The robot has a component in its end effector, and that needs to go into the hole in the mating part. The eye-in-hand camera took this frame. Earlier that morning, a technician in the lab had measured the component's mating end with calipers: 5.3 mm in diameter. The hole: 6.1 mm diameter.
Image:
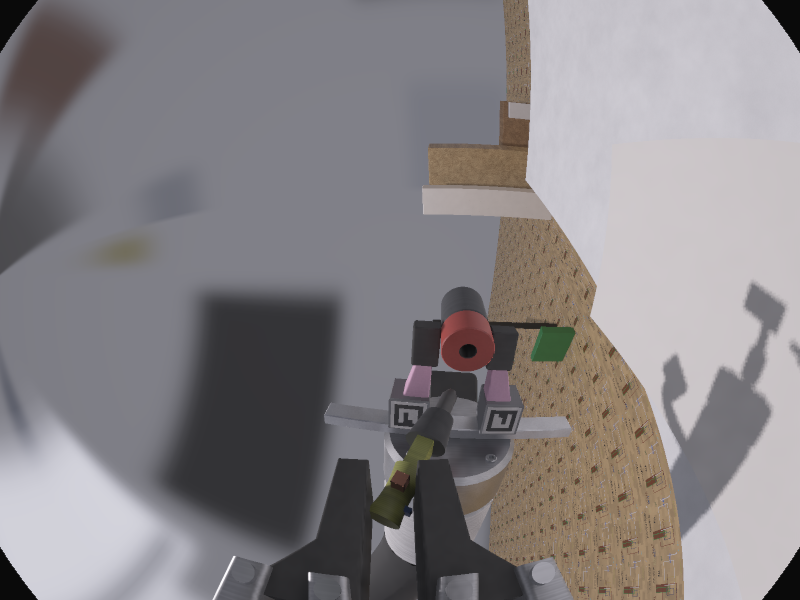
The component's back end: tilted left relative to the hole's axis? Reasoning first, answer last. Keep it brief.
Tip at (451, 391)
30 mm back along its center line: (414, 464)
If it were straight, that would be at (452, 467)
The difference has a component of 38.5 px left
At about 3.71 px/mm, that's 38.5 / 3.71 = 10.4 mm
Its back end leans asin(10.4 / 30) = 20° that way, so its tip points right
Final answer: Yes

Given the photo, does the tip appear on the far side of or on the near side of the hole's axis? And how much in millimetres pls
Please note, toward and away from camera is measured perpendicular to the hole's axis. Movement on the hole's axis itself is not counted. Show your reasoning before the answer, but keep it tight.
Tip at (451, 391), hole at (468, 351)
Gap along the axis ≈ 13.3 mm
Pushed straight in, it lands at (451, 367)
Its miss has a component of 14.2 px to the far side
Scale that way ≈ 2.15 px/mm
Offset = 14.2 / 2.15 = 6.6 mm
Final answer: Far side, 6.6 mm

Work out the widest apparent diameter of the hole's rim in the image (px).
17 px

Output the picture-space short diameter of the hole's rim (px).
13 px

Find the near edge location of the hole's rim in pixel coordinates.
(467, 344)
